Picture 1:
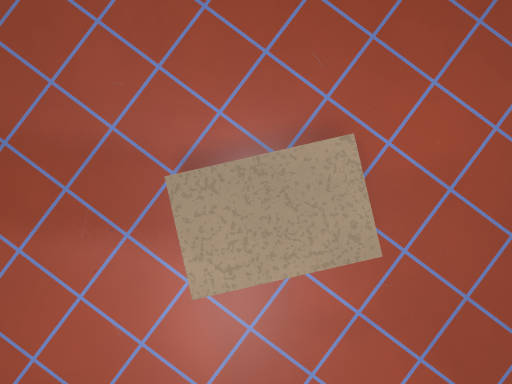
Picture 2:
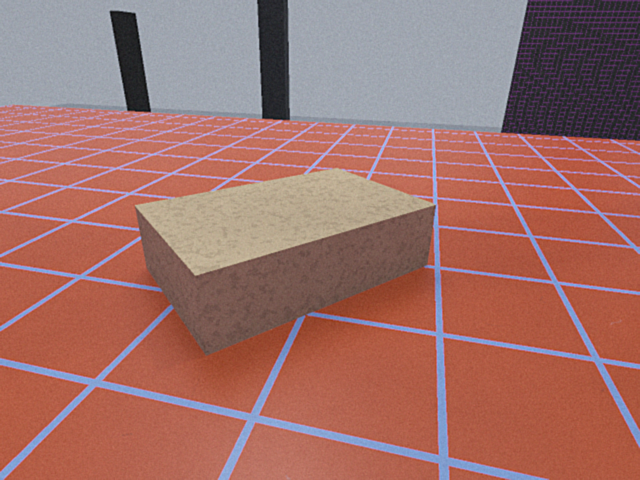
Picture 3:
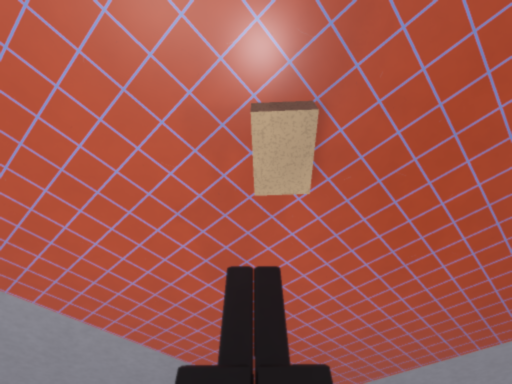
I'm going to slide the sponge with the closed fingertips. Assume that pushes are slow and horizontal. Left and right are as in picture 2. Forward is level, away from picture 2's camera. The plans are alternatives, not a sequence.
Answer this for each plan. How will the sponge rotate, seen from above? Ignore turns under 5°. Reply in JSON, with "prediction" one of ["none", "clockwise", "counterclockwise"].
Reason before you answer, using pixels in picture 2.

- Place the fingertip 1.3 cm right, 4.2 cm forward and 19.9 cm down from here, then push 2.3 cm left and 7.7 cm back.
Center of mass: [289, 236]
Path: [340, 180] to [298, 228]
Looking along the push, its line passes 0.1 cm right of the center of mass.
The fingertip meets that side 52° from head-on, so it slides along it, and the force ends up left of the center of mass.
That turns it clockwise.
Answer: {"prediction": "clockwise"}

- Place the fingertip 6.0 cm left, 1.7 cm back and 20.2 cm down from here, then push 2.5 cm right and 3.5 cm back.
Center of mass: [289, 236]
Path: [199, 218] to [237, 251]
Looking along the push, its line passes 2.0 cm right of the center of mass.
Pushing on the right turns it counterclockwise.
Answer: {"prediction": "counterclockwise"}

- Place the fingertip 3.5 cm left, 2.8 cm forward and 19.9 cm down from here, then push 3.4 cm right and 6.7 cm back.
Center of mass: [289, 236]
Path: [261, 185] to [318, 232]
Looking along the push, its line passes 1.5 cm left of the center of mass.
Pushing on the left turns it clockwise.
Answer: {"prediction": "clockwise"}

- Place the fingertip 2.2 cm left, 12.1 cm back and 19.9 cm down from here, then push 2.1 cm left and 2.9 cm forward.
Center of mass: [289, 236]
Path: [238, 356] to [191, 296]
Looking along the push, its line passes 4.9 cm left of the center of mass.
Pushing on the left turns it clockwise.
Answer: {"prediction": "clockwise"}
